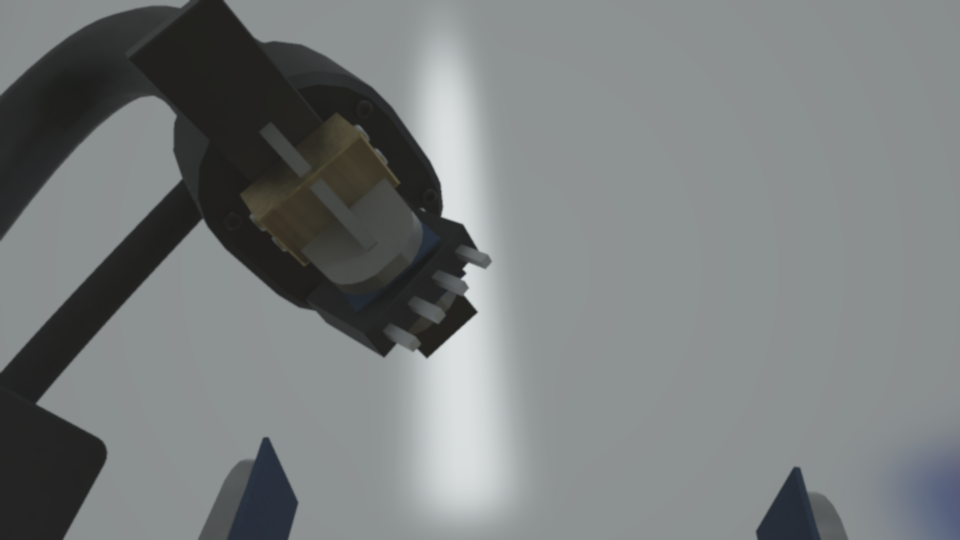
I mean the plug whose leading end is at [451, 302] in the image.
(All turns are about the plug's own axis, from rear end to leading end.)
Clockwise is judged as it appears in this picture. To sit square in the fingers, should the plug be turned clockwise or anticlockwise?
Anticlockwise
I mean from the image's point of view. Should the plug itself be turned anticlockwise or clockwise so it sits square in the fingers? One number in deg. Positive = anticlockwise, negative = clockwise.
5.1
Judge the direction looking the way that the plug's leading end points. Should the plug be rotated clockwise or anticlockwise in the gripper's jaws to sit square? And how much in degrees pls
5.1° clockwise
